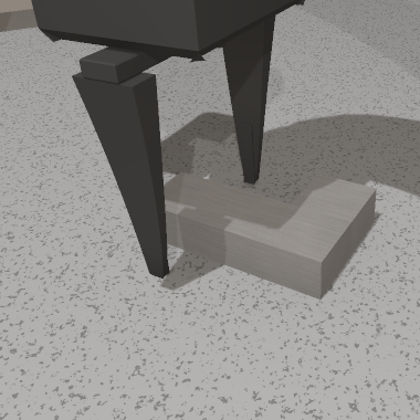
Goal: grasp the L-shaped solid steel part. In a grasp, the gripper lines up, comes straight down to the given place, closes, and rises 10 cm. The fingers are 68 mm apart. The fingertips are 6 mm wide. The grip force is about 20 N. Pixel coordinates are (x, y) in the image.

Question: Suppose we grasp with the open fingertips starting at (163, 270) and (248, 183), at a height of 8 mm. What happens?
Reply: It's held firmly, and lifts cleanly.
